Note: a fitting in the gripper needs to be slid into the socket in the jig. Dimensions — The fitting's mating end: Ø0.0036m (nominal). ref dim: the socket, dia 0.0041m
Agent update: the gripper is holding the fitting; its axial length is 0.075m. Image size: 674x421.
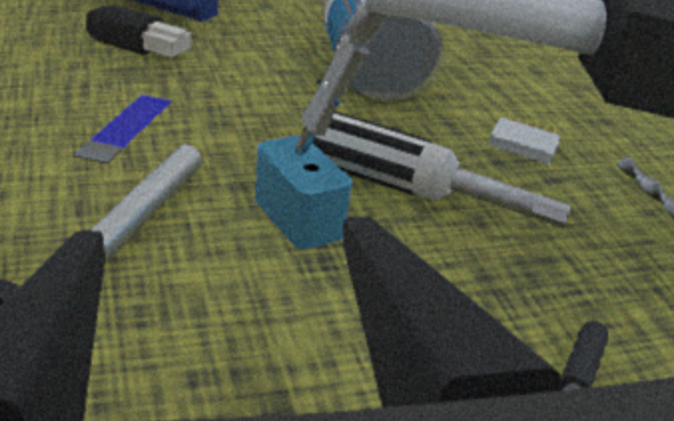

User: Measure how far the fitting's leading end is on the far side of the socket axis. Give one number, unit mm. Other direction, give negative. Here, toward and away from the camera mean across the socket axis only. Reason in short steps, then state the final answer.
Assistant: Tip at (298, 154), socket at (311, 167)
Gap along the axis ≈ 2.8 mm
Pushed straight in, it lands at (297, 163)
Its miss has a component of 2.5 px farther from the camera
Scale that way ≈ 1.93 px/mm
Offset = 2.5 / 1.93 = 1.3 mm
=> 1.3

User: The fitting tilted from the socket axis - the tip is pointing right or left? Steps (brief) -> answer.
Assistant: Tip at (298, 154)
30 mm back along its center line: (348, 58)
If it were straight, that would be at (307, 47)
The difference has a component of 41.7 px right
At about 4.12 px/mm, that's 41.7 / 4.12 = 10.1 mm
Its top leans asin(10.1 / 30) = 20° that way, so its tip points left
=> Left
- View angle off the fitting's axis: 62 degrees
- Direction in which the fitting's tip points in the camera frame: [-0.38, 0.72, 0.58]
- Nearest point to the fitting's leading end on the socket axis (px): (312, 158)
